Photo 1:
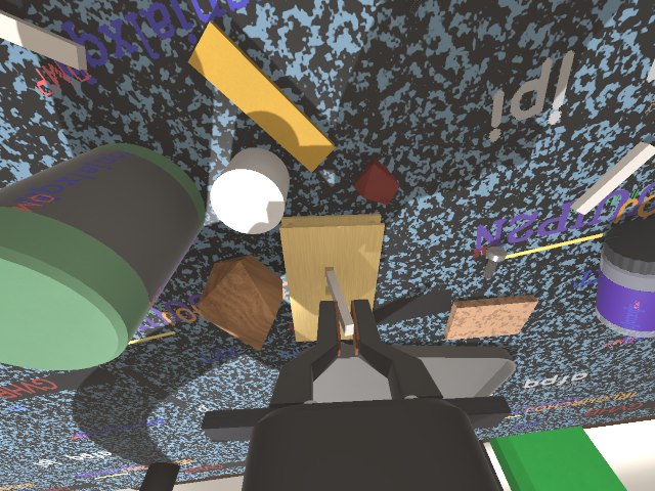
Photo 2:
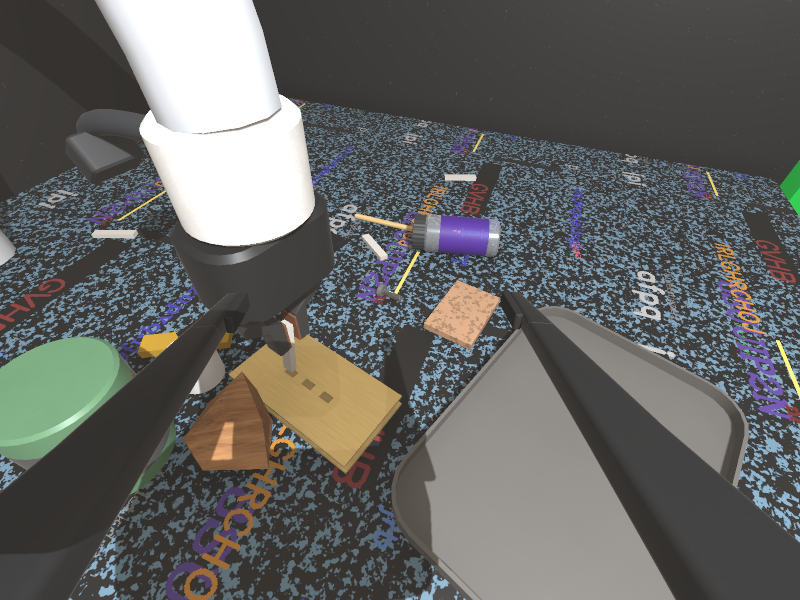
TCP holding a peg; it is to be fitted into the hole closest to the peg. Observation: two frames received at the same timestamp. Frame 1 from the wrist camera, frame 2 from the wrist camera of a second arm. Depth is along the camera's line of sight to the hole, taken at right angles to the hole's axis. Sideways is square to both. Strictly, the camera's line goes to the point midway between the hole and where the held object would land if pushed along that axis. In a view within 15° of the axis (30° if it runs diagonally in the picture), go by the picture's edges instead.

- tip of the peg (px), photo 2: (290, 368)

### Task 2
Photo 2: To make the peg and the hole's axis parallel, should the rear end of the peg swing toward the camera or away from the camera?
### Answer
toward
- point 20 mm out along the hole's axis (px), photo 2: (286, 356)

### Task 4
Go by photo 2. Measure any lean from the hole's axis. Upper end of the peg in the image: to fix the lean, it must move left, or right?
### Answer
left

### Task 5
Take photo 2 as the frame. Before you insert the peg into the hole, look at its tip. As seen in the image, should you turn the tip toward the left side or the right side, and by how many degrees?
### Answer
The right side, 8 degrees
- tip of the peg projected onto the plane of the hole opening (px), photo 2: (291, 371)
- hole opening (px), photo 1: (329, 272)
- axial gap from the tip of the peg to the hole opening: 4.3 mm
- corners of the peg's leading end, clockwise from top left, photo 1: (326, 271), (333, 270), (333, 280), (326, 281)
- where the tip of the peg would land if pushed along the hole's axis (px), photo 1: (329, 271)
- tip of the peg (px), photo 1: (330, 275)
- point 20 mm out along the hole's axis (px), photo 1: (330, 294)
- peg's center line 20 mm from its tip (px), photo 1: (337, 298)
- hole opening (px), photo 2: (291, 372)

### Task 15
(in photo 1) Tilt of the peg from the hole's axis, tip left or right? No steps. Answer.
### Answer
left

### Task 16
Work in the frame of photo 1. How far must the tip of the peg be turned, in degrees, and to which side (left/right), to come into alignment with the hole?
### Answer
11 degrees, right

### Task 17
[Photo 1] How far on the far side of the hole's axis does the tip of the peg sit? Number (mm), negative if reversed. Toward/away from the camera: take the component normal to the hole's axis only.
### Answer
-0.6

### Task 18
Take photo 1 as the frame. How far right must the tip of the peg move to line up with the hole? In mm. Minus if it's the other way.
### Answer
-0.4
